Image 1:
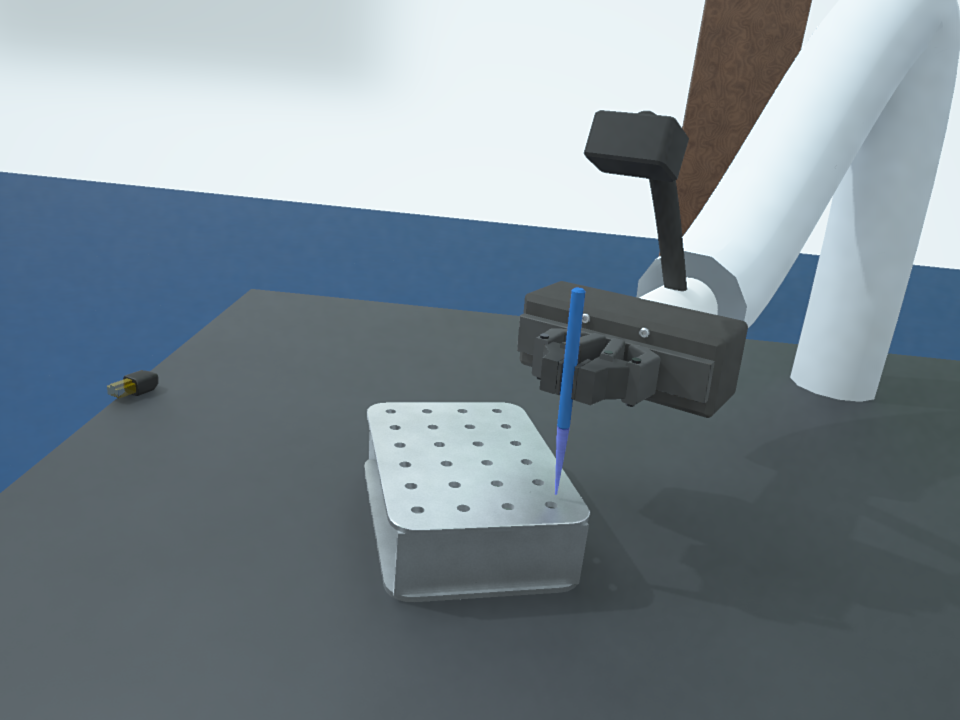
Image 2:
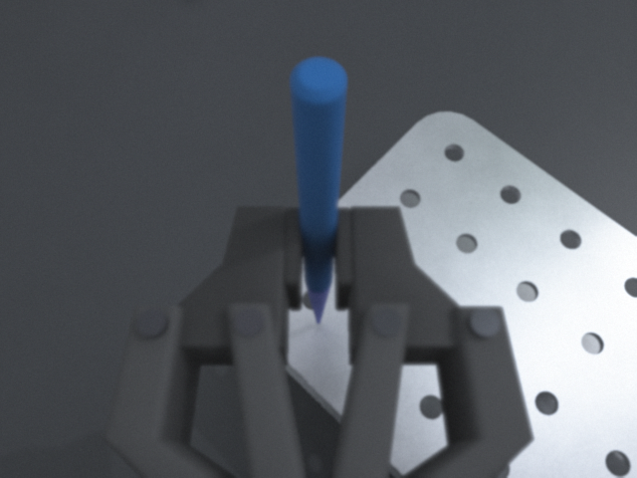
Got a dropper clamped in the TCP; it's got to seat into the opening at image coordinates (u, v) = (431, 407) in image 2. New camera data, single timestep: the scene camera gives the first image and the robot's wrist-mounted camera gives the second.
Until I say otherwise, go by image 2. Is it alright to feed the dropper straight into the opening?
Not yet. Shift the dropper 32 mm right and 24 mm down in the image. Then push it straight in.
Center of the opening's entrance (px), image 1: (526, 461)
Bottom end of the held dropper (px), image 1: (555, 494)
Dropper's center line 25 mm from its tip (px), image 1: (560, 451)
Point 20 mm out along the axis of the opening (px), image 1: (530, 429)
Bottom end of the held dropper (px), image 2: (318, 321)
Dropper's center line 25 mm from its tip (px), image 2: (318, 297)
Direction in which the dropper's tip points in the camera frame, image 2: [0.00, 0.39, 0.92]
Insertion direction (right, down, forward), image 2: [0.02, 0.36, 0.93]
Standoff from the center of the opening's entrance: 2 mm
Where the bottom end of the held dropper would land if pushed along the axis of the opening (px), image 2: (318, 323)
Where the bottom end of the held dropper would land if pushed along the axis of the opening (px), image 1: (555, 498)
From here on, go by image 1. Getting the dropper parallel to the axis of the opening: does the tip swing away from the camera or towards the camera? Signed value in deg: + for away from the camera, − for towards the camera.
-1
